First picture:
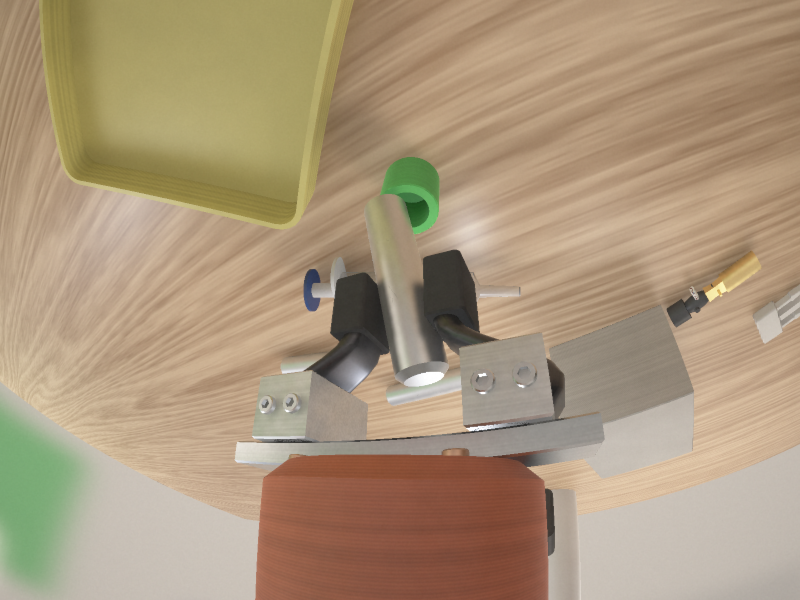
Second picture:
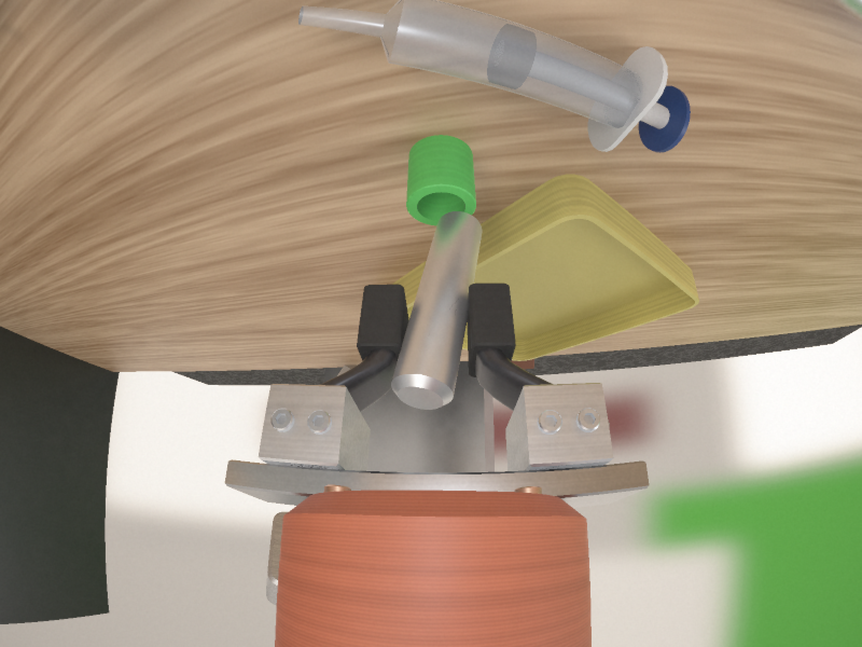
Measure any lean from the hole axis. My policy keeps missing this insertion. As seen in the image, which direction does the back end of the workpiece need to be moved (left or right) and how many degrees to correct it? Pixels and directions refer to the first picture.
Left, 18 degrees

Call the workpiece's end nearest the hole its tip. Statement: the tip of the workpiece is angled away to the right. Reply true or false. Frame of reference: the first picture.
false

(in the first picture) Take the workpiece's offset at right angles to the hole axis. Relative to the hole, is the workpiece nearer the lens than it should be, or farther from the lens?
Nearer

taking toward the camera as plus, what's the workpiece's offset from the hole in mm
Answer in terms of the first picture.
+2.2 mm

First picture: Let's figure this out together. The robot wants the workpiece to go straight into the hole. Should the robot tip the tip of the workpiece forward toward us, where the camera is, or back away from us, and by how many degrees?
Back away from us, 10 degrees.

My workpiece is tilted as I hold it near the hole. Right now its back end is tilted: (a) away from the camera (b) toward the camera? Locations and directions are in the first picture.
a

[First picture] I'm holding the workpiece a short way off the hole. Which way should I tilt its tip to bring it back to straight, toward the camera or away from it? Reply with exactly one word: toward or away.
away

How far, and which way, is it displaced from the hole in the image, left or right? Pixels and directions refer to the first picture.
8.4 mm left
